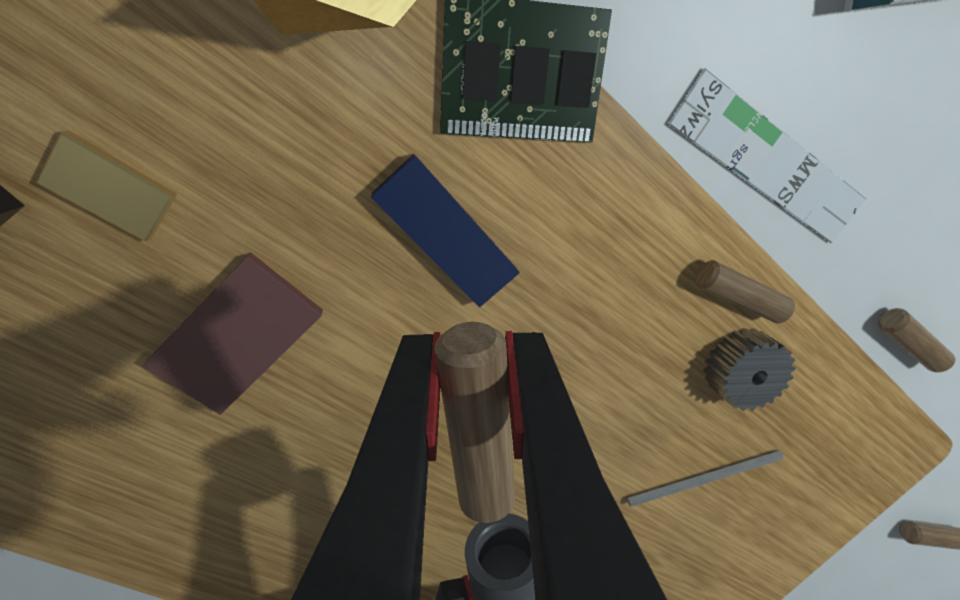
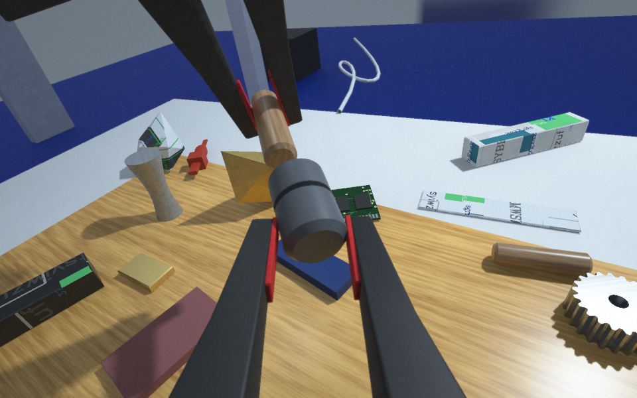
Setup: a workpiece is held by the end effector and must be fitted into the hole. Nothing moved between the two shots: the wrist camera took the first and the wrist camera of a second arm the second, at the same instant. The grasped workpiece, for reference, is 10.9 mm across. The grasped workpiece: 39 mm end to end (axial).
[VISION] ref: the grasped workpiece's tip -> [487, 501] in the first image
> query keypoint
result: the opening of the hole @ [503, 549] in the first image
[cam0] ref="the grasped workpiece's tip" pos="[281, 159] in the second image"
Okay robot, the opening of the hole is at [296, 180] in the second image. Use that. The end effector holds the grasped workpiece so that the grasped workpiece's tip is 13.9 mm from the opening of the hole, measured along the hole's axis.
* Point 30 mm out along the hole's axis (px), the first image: [494, 456]
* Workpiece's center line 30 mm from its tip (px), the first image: [474, 384]
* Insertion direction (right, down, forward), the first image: [0.08, 0.81, 0.58]
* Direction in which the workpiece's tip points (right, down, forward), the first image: [0.08, 0.84, 0.54]
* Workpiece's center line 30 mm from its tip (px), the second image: [267, 112]
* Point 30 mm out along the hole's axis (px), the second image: [276, 123]
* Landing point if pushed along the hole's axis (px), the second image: [290, 188]
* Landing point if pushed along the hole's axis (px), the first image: [492, 540]
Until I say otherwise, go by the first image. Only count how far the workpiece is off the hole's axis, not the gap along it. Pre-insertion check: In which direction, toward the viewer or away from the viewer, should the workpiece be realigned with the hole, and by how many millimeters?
Toward the viewer, 2.2 mm
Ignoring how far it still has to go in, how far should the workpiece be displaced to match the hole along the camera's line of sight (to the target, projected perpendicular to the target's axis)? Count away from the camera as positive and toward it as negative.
-2.2 mm
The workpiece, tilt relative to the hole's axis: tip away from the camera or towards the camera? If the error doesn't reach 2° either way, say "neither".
Towards
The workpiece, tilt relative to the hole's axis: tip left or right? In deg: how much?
Left, 0.4°
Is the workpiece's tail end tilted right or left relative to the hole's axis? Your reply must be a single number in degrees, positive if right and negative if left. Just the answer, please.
0.4
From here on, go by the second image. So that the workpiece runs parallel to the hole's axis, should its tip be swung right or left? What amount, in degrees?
Right, 0.5°
